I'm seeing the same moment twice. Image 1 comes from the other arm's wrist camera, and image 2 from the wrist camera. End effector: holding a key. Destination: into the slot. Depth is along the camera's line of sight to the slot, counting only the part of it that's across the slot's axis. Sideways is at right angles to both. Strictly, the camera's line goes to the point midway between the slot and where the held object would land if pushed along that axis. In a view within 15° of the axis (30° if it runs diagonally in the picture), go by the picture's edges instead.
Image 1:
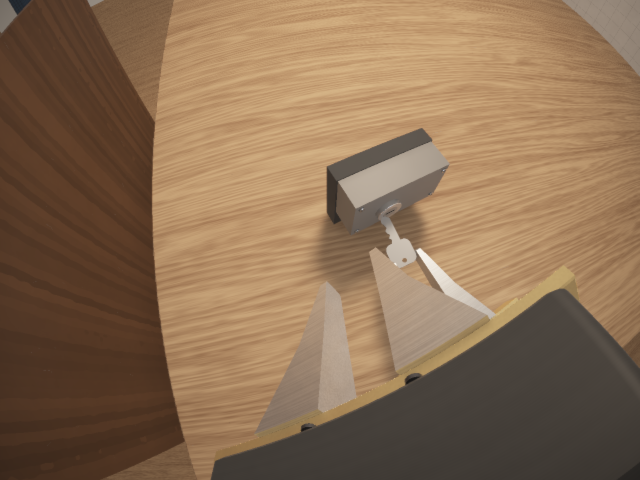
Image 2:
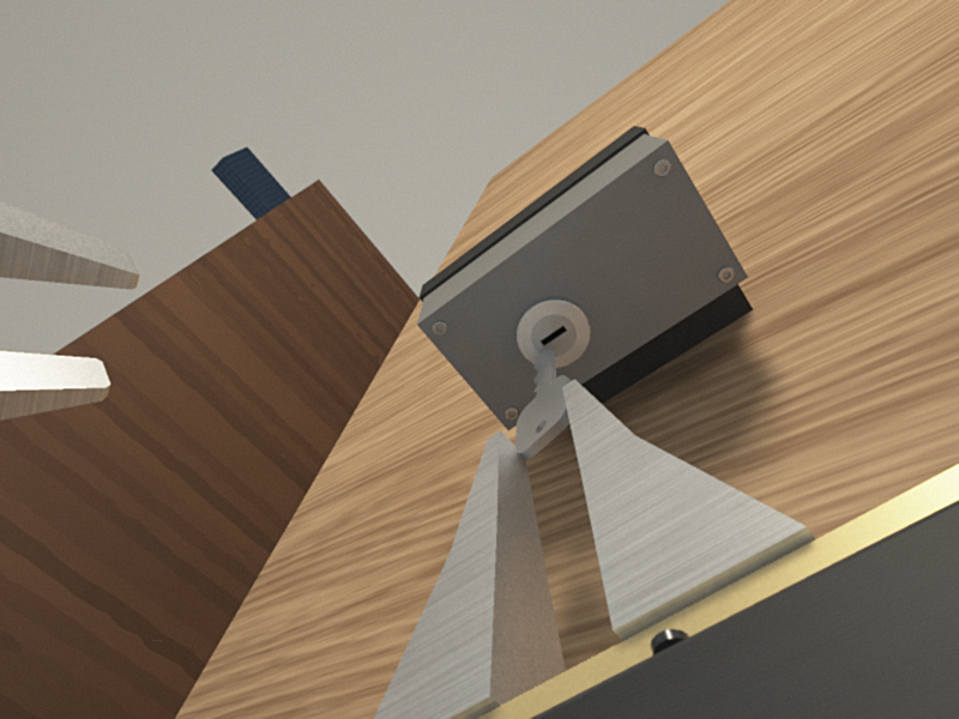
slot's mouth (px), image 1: (390, 212)
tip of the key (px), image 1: (383, 217)
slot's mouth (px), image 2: (553, 335)
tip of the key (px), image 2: (543, 355)
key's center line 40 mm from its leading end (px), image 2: (545, 426)
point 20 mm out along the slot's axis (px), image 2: (561, 361)
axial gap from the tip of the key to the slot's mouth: 0.3 mm
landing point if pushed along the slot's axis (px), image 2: (543, 354)
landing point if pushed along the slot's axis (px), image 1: (383, 217)
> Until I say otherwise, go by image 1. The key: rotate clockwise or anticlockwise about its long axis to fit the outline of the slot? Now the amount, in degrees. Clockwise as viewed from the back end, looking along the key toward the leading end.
clockwise, 14°
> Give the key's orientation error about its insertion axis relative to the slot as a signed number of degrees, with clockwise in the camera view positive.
-14°
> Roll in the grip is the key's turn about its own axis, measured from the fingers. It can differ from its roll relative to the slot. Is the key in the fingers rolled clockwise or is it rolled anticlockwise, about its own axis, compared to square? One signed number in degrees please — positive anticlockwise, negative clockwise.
12
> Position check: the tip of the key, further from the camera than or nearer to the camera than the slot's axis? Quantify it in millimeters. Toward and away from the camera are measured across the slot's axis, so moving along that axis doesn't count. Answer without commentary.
further, 0.7 mm
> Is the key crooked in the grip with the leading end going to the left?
no
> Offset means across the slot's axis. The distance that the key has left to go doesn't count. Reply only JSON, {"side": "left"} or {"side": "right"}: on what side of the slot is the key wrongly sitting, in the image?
{"side": "left"}
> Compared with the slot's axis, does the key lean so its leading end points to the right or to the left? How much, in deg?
right, 6°
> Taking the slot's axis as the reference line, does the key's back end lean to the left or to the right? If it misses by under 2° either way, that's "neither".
left
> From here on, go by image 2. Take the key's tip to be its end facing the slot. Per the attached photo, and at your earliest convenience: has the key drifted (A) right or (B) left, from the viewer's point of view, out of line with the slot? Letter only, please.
B
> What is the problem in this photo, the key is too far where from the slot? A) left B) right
A
